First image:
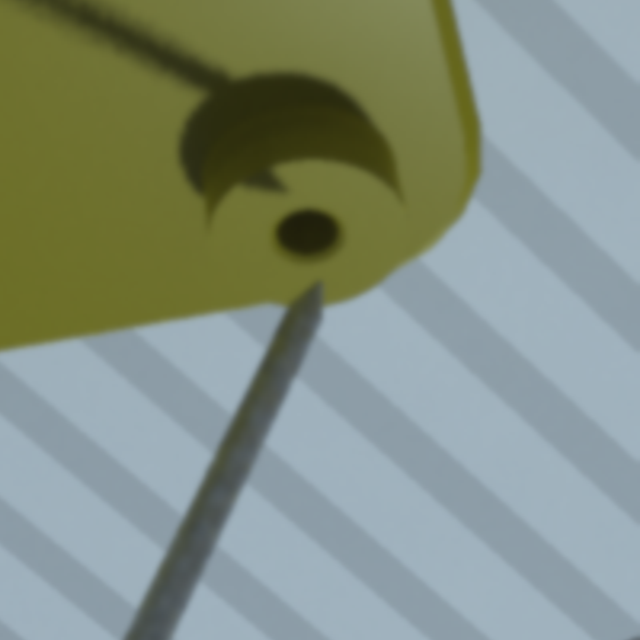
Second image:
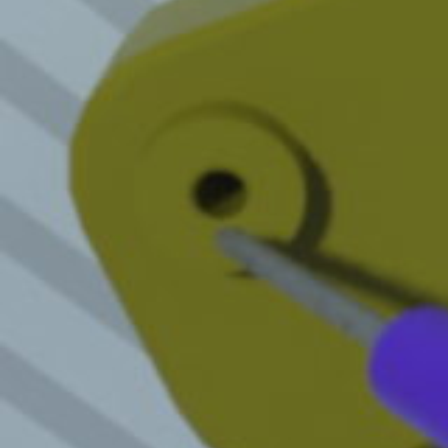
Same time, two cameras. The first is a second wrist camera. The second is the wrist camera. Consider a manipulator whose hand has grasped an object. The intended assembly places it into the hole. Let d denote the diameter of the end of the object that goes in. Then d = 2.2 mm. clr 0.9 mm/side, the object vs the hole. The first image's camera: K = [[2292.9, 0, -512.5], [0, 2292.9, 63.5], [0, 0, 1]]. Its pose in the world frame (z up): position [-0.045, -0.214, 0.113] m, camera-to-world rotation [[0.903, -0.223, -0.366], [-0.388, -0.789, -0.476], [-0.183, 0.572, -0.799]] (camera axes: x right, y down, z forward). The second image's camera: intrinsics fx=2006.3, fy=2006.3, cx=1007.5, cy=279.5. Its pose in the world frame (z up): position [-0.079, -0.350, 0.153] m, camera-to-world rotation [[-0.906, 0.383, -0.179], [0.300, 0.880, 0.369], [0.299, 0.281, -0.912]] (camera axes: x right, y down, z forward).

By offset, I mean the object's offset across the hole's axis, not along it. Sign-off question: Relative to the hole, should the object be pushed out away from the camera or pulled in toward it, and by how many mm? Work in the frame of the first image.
Out away from the camera, 1.2 mm

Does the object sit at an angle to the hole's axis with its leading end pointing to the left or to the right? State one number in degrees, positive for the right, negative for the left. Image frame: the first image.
21

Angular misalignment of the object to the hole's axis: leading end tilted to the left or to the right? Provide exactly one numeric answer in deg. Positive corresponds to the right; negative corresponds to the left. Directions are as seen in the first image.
21

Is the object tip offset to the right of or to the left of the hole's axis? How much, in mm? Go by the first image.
Right, 0.3 mm

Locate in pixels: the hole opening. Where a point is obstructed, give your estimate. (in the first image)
(307, 236)

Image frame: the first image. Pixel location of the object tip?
(320, 282)

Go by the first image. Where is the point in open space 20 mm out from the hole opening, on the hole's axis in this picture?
(342, 448)

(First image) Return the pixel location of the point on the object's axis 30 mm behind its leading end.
(166, 600)

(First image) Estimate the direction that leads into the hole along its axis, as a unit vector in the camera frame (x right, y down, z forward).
[0.18, -0.57, 0.80]

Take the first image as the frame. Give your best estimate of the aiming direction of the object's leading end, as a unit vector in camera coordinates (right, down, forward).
[0.53, -0.52, 0.67]

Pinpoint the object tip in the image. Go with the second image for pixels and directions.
(217, 231)

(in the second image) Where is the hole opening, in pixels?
(220, 196)

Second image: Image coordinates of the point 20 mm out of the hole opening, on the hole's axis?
(203, 265)

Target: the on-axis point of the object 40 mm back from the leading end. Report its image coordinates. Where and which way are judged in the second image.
(433, 368)

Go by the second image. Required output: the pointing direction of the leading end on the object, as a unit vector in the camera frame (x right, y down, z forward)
[-0.63, -0.23, 0.75]

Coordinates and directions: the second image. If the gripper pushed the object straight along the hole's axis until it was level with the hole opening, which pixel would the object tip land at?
(222, 211)

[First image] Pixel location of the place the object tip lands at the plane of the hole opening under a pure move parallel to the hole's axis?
(310, 221)
